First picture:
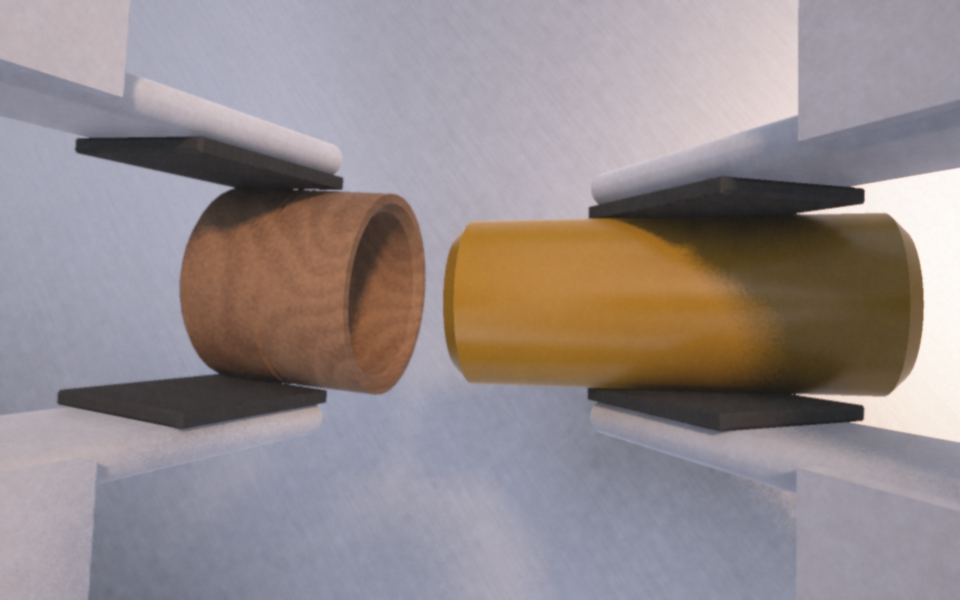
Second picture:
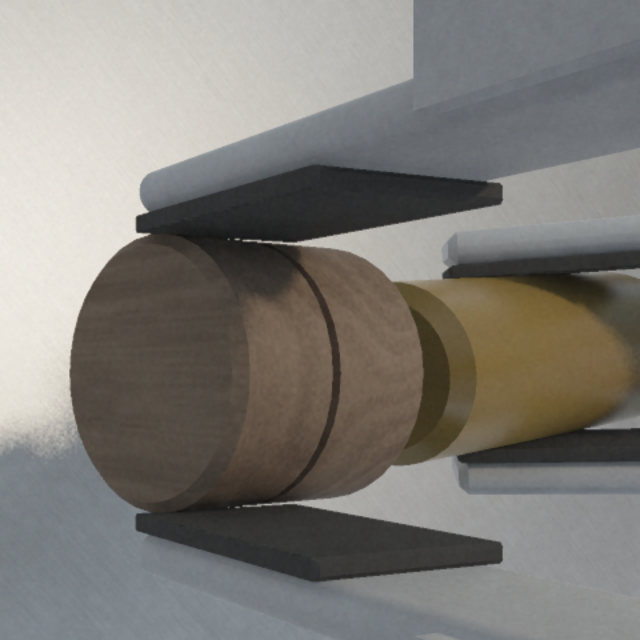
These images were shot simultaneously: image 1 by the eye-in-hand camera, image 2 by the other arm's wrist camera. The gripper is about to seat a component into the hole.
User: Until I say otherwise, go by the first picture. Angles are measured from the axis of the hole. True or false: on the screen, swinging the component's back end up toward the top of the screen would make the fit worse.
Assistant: True
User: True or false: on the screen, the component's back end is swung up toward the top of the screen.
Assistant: True
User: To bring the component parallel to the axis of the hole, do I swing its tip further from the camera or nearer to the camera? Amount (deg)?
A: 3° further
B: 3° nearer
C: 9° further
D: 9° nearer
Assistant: A
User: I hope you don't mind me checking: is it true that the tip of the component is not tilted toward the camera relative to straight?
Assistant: No
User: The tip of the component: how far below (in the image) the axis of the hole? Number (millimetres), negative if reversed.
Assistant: 0.2
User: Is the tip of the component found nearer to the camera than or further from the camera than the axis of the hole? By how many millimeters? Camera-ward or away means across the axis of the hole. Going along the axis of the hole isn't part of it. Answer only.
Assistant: 0.0 mm
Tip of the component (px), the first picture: (461, 302)
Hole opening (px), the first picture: (389, 294)
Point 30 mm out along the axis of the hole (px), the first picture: (594, 312)
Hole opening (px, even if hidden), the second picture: (315, 373)
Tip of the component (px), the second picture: (379, 375)
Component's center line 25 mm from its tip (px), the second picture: (494, 361)
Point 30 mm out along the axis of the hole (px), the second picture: (474, 373)
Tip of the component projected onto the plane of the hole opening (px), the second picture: (315, 375)
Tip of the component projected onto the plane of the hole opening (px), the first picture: (389, 296)
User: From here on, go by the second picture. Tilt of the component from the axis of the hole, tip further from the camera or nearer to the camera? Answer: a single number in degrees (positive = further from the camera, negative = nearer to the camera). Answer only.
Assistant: -3
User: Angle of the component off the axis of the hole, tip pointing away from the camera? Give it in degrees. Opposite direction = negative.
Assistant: -3
